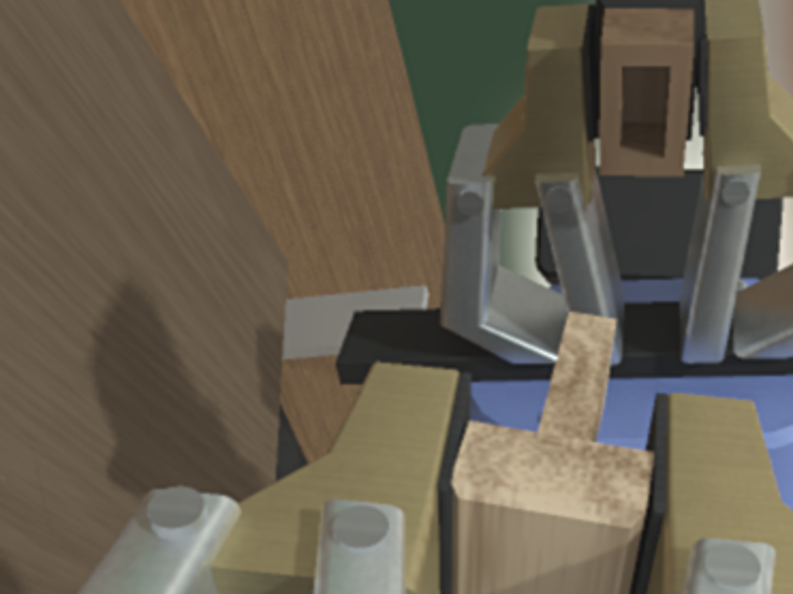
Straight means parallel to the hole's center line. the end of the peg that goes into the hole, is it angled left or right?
right
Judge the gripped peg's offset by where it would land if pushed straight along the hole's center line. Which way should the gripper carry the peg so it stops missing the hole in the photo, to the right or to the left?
It should carry it to the right.
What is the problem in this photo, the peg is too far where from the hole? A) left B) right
A
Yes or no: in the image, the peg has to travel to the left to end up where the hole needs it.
No
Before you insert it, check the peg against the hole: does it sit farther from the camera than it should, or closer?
Closer
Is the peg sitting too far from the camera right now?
No
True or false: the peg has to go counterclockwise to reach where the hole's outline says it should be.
True.
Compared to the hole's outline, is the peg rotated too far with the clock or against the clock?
with
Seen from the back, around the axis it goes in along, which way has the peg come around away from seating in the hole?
Clockwise
